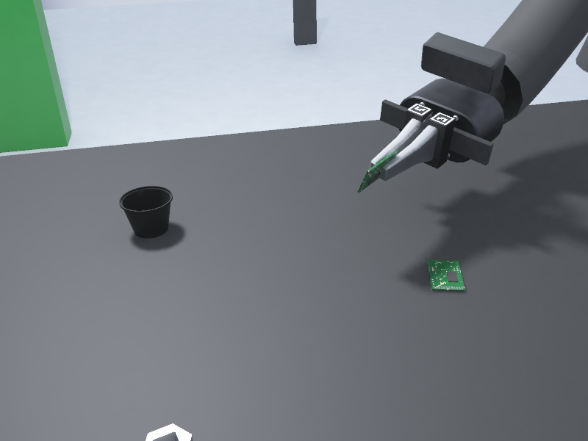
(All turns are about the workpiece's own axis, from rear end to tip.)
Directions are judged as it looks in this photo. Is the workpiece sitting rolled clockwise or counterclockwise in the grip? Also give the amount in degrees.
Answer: 16 degrees clockwise
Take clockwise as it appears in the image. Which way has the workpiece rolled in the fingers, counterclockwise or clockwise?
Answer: Clockwise
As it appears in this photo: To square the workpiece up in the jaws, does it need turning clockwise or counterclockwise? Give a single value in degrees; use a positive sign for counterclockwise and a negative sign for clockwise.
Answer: 16
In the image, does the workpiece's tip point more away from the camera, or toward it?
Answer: Toward
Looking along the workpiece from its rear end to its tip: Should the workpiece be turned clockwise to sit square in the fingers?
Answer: Yes
